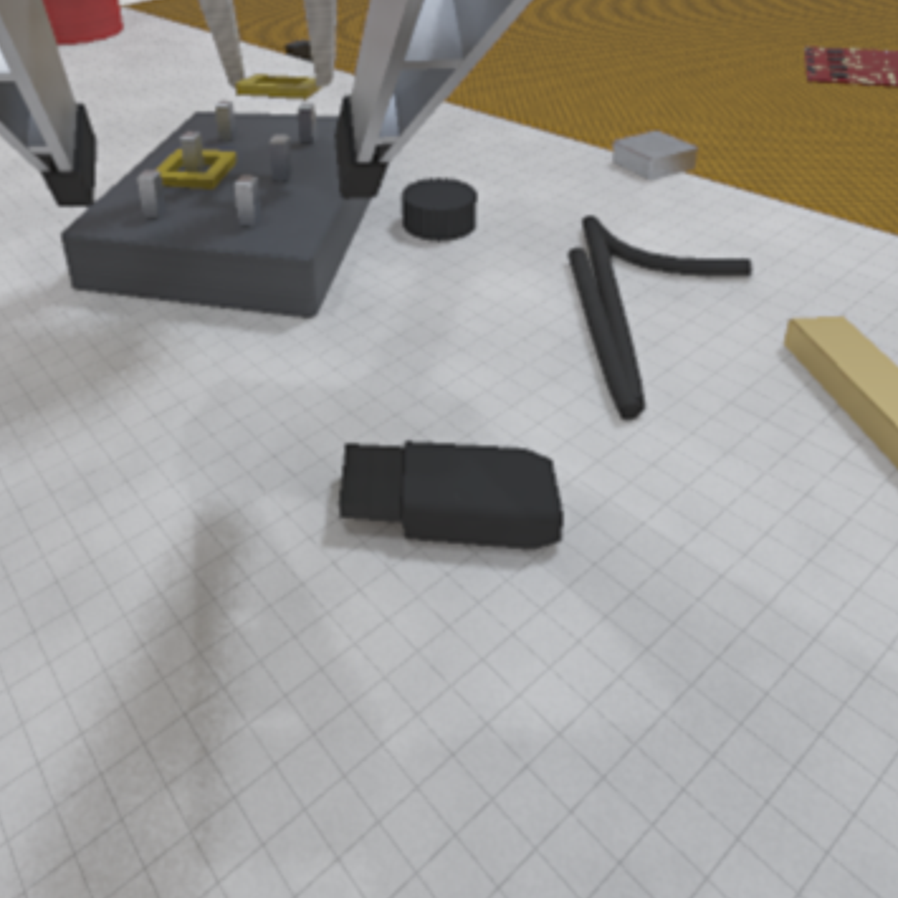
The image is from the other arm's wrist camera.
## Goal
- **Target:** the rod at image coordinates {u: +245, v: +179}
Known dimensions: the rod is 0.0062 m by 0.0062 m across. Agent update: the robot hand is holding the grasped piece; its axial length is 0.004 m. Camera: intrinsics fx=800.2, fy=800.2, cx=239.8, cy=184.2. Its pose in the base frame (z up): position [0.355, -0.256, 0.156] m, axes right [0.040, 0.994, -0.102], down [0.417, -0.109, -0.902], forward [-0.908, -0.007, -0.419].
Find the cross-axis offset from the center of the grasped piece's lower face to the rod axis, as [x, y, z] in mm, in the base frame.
[36.2, -16.5, 0.0]
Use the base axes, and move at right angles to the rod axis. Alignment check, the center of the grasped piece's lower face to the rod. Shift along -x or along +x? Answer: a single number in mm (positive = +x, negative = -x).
36.2
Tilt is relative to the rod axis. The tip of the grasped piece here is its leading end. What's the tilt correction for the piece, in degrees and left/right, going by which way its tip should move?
7° right
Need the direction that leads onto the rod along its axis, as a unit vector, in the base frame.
[0.00, 0.00, -1.00]
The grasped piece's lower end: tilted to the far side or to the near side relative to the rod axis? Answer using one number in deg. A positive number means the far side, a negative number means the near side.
-8
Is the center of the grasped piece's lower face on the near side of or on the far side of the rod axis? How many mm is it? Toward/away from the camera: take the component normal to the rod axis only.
far side, 36.7 mm
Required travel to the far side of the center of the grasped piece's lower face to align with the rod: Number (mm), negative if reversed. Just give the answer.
-36.7
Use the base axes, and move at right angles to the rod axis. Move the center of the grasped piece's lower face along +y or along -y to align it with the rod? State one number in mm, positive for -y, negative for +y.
16.5
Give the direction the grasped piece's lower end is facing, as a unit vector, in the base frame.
[0.14, -0.12, -0.98]
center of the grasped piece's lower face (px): (280, 92)
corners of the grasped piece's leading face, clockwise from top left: (233, 95), (255, 84), (323, 88), (307, 100)
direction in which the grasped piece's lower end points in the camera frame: [-0.01, 0.96, 0.29]
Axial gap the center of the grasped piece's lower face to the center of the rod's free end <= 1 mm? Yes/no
no
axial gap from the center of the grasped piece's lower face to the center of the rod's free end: 17.8 mm
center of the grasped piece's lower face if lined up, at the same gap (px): (240, 131)
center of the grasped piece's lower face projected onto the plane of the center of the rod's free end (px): (283, 135)
